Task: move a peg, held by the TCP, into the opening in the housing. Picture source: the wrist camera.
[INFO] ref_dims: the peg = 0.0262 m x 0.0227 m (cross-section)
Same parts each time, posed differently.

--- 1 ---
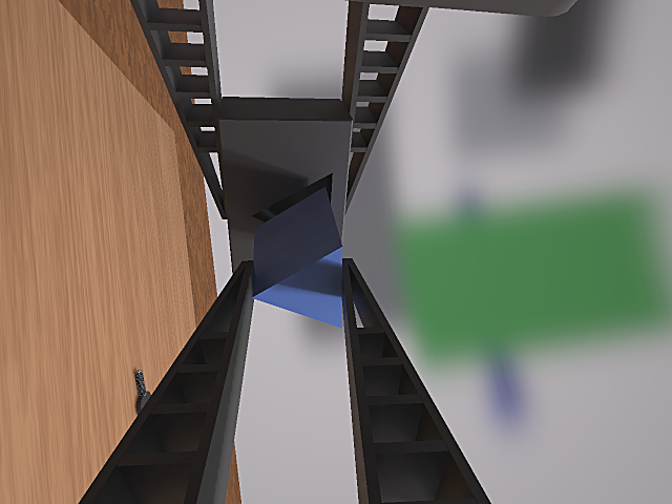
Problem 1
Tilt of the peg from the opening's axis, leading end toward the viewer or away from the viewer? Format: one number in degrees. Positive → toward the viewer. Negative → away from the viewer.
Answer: -2

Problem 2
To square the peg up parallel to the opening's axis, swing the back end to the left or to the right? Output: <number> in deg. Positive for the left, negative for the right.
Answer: -1

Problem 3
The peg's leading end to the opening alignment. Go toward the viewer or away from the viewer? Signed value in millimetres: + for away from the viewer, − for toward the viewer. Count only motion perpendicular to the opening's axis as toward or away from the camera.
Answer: -2.2
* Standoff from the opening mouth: 2.6 mm

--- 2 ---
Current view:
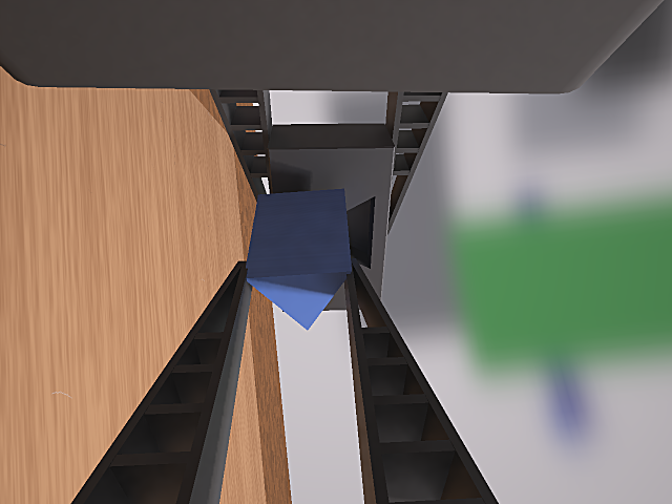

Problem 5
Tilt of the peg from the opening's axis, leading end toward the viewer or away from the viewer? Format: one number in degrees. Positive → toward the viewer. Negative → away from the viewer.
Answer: 9

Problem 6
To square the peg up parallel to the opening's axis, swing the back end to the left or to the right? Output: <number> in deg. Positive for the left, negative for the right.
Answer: -1

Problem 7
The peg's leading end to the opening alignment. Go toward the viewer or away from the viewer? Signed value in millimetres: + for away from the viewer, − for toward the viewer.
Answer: 11.9
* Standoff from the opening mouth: 3.0 mm

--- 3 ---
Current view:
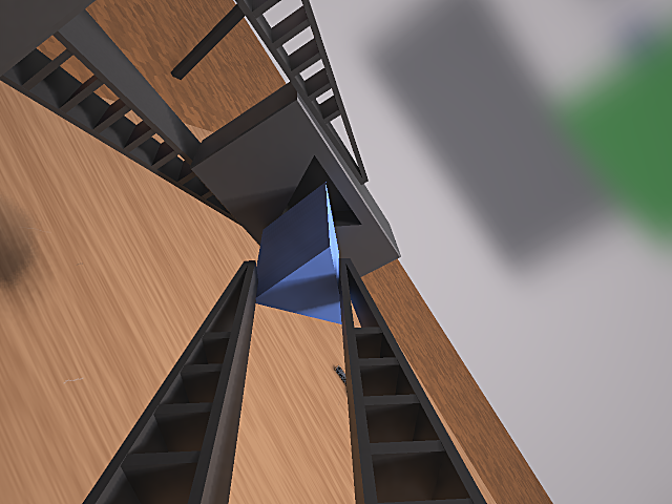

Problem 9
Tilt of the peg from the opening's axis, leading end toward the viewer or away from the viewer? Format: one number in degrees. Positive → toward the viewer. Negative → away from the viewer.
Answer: -1

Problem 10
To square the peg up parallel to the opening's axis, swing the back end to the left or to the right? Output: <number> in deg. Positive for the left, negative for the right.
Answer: -2

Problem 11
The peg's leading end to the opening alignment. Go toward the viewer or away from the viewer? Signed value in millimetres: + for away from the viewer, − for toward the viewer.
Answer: -5.3
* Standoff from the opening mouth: 1.3 mm

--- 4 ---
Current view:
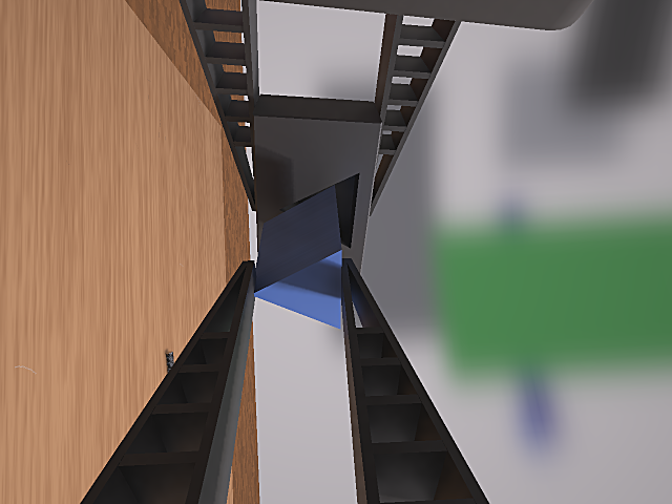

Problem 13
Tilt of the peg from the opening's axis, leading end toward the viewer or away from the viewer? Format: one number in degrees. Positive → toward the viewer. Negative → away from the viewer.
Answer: 0

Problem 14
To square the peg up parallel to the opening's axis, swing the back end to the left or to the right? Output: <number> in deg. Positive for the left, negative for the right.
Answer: 0

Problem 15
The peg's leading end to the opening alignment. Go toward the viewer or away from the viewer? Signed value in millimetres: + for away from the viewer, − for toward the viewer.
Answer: -0.1
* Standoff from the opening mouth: 6.1 mm
